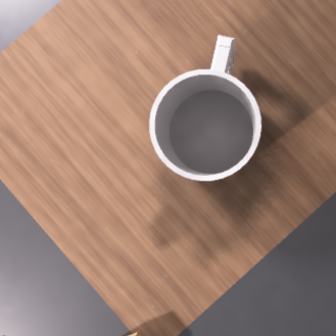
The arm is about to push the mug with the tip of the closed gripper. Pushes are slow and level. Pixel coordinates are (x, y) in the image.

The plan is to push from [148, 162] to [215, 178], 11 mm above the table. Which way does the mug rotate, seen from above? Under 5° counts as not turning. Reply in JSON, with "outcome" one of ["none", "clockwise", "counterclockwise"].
{"outcome": "counterclockwise"}
